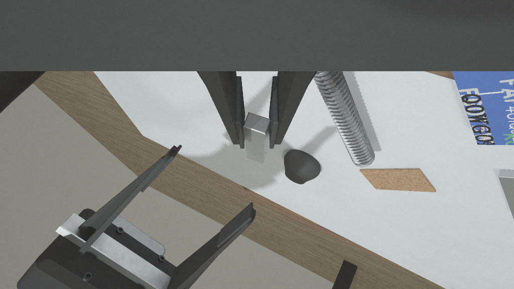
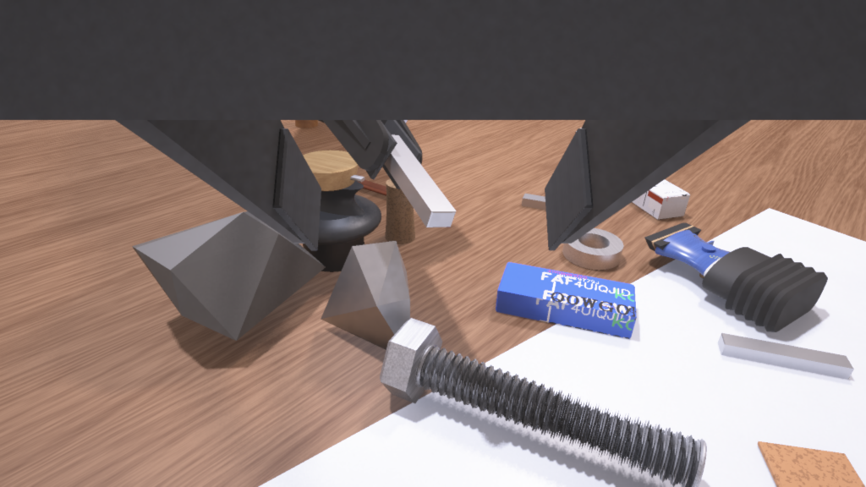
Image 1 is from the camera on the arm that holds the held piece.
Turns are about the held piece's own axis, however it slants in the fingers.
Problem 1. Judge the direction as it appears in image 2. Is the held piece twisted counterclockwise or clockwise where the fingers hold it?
Counterclockwise

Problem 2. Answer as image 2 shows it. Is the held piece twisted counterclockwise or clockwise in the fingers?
Counterclockwise

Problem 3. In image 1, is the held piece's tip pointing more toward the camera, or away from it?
Away

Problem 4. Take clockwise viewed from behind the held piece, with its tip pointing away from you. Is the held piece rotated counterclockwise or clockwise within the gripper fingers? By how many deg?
Clockwise, 20°

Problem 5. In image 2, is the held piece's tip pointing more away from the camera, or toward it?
Toward
